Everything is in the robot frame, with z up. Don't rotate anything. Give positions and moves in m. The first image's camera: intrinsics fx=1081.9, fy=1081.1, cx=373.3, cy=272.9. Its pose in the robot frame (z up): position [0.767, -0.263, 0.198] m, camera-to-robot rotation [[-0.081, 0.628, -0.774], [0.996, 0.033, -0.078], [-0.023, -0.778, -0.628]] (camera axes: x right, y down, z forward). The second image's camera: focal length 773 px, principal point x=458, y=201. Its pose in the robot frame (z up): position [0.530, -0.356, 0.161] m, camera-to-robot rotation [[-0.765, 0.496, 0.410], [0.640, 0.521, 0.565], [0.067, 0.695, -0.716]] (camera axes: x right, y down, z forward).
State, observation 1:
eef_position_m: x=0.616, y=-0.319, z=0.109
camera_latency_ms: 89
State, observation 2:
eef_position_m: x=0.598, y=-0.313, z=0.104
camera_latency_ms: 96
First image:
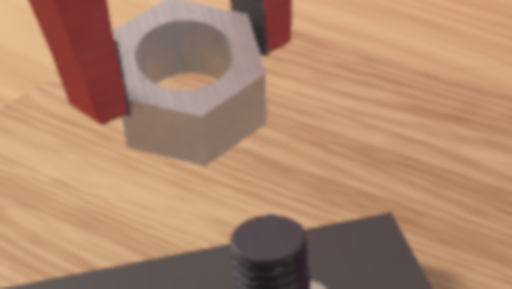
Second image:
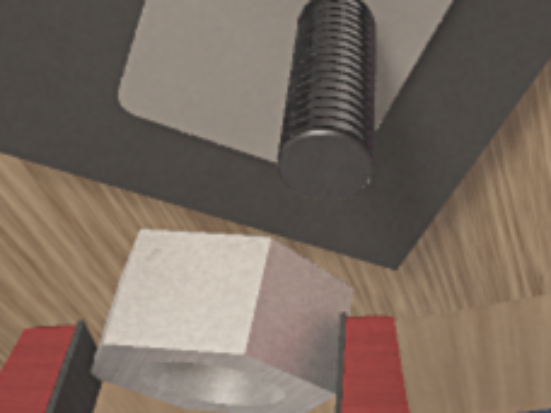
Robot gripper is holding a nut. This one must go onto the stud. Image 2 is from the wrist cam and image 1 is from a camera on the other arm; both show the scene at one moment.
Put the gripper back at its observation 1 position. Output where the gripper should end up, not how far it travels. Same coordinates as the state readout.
x=0.616, y=-0.319, z=0.109
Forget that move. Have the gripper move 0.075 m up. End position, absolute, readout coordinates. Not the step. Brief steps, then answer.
Now at x=0.598, y=-0.313, z=0.104
Move by x=0.000, y=0.000, z=0.075
x: 0.598 + 0.000 = 0.598
y: -0.313 + 0.000 = -0.313
z: 0.104 + 0.075 = 0.179
Answer: x=0.598, y=-0.313, z=0.179
